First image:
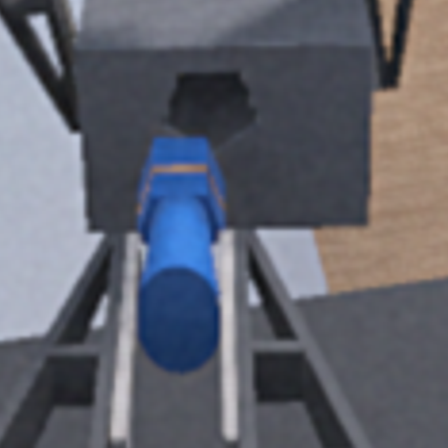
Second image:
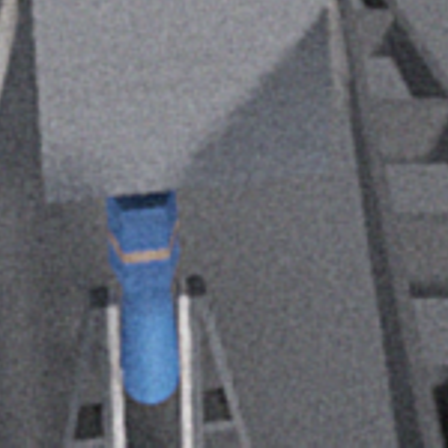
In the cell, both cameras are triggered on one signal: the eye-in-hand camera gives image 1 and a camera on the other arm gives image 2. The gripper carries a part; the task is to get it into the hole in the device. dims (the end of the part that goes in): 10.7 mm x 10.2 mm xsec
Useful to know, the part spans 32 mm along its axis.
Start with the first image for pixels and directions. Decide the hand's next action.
Shift the part 4 mm to the right and 4 mm toward the viewer. Then slide it straight in.
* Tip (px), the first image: [181, 166]
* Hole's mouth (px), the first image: [210, 110]
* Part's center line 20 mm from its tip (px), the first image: [179, 256]
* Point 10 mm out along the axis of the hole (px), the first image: [211, 147]
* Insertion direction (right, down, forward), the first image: [-0.01, -0.40, 0.92]
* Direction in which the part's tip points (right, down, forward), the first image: [-0.01, -0.42, 0.91]
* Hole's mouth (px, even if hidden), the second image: [168, 148]
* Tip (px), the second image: [141, 190]
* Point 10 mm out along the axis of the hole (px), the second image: [170, 208]
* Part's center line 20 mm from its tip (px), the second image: [146, 301]
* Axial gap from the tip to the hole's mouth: 9 mm
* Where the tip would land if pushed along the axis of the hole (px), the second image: [139, 138]
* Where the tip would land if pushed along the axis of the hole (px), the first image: [182, 133]
